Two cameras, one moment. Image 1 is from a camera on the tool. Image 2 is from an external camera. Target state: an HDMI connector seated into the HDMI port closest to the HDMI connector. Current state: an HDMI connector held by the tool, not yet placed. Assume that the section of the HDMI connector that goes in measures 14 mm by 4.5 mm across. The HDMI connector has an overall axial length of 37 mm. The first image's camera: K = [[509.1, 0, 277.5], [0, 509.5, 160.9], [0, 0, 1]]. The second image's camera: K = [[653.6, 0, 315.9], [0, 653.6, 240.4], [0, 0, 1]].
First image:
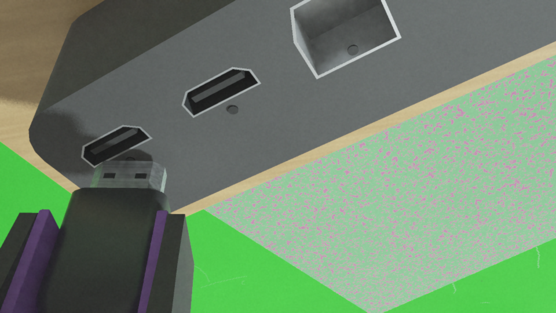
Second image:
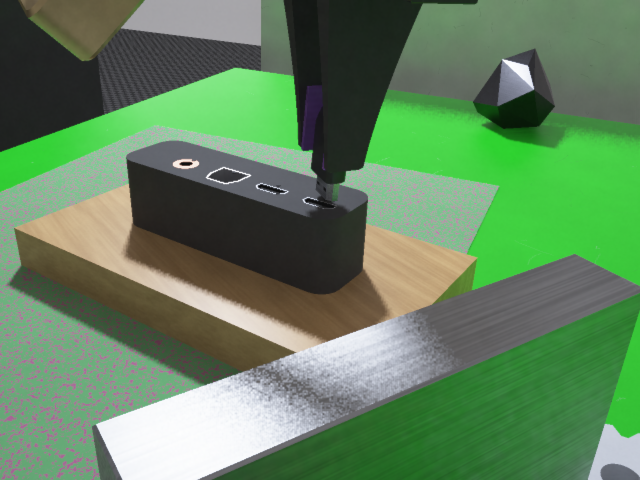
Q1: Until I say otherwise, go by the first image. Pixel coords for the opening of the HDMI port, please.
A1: [112, 144]
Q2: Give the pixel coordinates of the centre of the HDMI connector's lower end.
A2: [131, 167]
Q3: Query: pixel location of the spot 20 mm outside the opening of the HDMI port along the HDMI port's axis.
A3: [95, 222]
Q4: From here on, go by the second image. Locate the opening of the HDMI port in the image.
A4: [318, 203]
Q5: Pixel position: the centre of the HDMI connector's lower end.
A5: [325, 194]
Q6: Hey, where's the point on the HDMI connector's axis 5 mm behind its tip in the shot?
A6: [326, 184]
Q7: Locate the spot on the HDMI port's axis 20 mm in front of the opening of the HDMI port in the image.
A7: [320, 158]
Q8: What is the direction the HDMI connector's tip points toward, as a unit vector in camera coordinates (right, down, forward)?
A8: [-0.10, 0.86, 0.49]
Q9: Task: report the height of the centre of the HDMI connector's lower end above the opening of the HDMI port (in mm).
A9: 2.2 mm
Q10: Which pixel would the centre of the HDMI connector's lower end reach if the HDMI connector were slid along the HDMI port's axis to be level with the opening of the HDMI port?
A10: [324, 199]
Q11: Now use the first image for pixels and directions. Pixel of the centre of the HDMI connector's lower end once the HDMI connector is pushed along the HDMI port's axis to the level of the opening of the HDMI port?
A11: [132, 159]
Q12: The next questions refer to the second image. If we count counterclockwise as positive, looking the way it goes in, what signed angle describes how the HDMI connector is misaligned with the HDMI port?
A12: -30.3°
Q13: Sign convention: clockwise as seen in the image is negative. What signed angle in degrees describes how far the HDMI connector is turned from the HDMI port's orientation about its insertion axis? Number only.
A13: -30.3
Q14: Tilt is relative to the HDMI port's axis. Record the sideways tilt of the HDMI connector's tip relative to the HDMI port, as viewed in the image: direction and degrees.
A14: Left, 3.8°
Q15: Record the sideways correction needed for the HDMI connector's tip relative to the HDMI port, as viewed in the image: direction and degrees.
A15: Right, 3.8°
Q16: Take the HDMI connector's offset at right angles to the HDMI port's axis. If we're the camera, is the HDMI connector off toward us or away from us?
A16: away from us
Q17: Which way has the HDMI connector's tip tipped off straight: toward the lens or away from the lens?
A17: Away from the lens, by 2.5°.
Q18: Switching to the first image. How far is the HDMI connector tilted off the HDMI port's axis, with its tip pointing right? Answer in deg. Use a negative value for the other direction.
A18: 3.0
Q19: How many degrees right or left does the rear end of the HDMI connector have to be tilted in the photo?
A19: 3.0° right.
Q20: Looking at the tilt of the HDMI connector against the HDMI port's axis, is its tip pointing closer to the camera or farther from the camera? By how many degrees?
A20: closer, 3.4°
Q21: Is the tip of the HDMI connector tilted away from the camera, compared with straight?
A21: No
